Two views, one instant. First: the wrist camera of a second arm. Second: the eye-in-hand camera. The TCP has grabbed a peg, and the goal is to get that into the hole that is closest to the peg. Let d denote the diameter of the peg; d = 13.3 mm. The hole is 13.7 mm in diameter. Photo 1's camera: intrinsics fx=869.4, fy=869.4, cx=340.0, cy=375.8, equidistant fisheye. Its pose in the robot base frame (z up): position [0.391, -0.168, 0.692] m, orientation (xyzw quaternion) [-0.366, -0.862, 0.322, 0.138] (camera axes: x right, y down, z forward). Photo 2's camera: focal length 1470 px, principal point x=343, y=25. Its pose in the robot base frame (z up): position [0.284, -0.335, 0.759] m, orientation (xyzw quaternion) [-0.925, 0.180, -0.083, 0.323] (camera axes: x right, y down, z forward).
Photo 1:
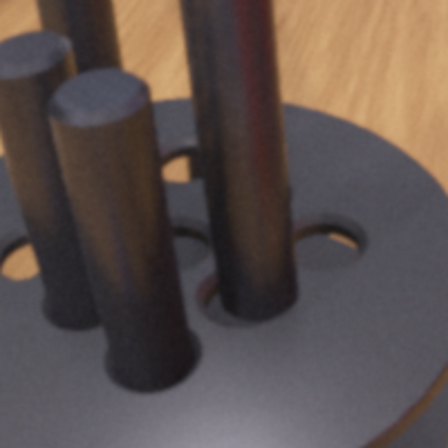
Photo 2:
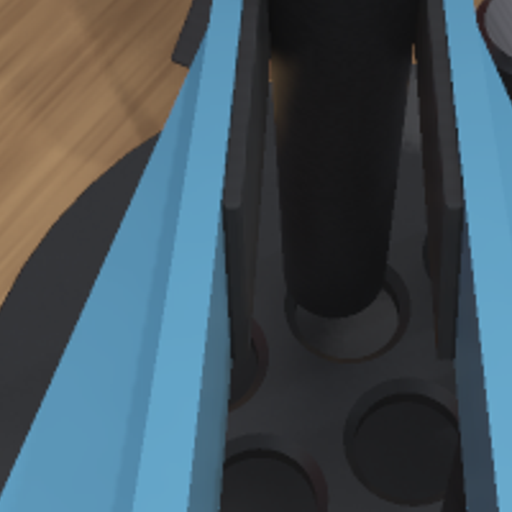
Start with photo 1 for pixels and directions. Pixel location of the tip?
x=260, y=302
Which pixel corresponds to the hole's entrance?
x=242, y=294
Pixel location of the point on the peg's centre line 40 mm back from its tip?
x=234, y=75
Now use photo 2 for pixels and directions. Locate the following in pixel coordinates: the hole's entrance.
x=347, y=305
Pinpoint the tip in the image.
x=334, y=271
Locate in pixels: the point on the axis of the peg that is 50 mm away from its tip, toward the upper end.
x=339, y=105
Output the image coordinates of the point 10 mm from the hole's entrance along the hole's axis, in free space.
x=351, y=266
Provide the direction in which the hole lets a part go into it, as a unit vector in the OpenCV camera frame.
[-0.04, 0.63, 0.78]
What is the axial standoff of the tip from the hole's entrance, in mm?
1.1 mm
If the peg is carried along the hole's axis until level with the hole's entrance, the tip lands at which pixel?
x=334, y=275
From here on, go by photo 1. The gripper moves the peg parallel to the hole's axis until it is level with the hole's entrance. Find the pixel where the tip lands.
x=260, y=307
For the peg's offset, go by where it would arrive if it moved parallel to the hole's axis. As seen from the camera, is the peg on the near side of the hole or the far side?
near
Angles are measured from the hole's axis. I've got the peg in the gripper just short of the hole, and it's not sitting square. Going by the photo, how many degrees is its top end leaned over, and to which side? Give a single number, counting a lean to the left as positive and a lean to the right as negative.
1.5°
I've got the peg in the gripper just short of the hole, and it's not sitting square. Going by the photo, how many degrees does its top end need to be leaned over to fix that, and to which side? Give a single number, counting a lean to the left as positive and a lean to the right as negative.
-1.5°
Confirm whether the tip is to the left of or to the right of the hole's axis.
right
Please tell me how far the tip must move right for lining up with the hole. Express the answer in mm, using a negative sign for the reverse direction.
-2.8
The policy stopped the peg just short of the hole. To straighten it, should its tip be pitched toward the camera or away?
Its tip should be pitched away from the camera.
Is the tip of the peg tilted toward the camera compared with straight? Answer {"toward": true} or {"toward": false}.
{"toward": true}
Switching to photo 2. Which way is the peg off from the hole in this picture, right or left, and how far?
Left, 2.0 mm
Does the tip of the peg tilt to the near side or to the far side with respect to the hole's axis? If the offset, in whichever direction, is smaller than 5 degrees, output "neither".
far side
